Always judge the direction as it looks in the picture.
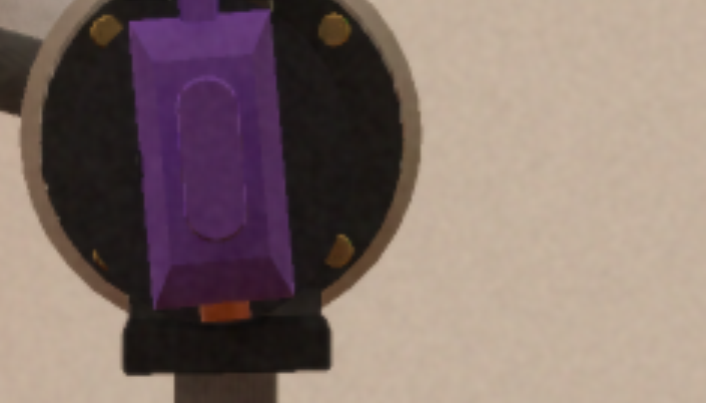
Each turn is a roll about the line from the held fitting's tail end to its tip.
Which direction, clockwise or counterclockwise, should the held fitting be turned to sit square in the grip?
Clockwise
